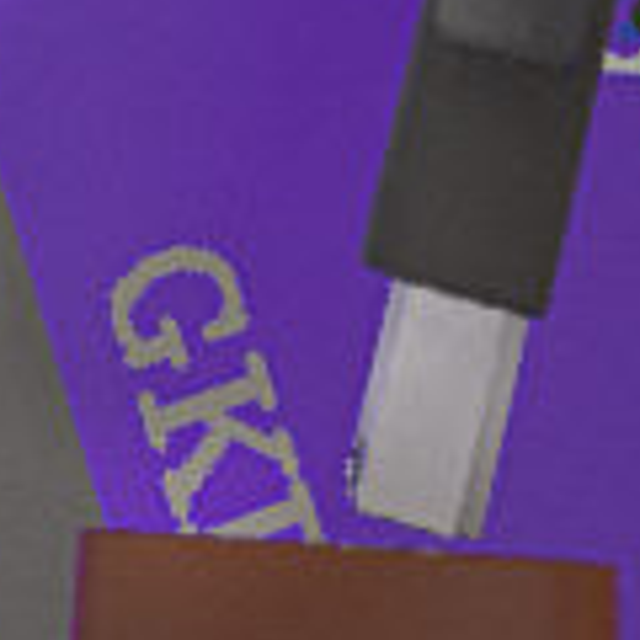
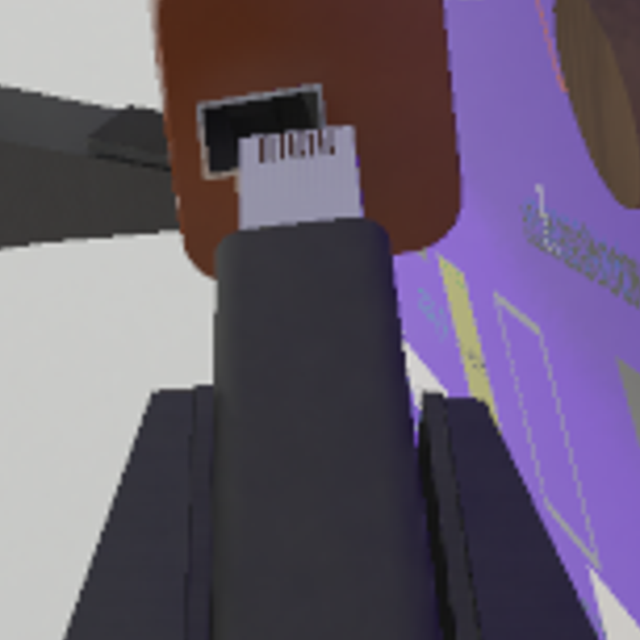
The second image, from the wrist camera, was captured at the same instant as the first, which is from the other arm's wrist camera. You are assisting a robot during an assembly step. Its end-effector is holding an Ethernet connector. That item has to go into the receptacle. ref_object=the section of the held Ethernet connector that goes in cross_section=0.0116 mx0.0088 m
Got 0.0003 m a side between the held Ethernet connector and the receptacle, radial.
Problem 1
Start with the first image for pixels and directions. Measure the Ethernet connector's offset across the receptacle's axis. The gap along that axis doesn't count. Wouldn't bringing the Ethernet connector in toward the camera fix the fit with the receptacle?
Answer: Yes

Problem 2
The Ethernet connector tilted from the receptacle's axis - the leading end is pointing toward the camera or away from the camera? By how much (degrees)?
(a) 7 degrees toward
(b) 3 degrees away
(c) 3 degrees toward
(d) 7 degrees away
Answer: d

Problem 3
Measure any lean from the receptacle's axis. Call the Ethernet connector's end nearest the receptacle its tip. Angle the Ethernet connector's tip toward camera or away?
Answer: toward

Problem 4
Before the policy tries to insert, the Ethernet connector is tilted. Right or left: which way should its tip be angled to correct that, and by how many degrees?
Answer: Right, 13 degrees

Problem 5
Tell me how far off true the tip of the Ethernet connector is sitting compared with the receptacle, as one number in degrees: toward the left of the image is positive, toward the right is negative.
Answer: 13°
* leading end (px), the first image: (395, 511)
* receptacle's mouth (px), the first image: (367, 546)
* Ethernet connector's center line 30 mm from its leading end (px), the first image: (497, 83)
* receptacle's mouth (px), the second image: (262, 131)
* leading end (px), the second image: (299, 156)
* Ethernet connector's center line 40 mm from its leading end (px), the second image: (321, 531)
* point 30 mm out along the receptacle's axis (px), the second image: (312, 308)
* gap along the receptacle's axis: 2 mm
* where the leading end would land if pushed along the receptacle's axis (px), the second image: (296, 145)
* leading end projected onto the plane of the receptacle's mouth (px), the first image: (395, 547)

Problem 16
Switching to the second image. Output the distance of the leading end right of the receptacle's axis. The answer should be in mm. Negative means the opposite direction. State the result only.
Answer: 3
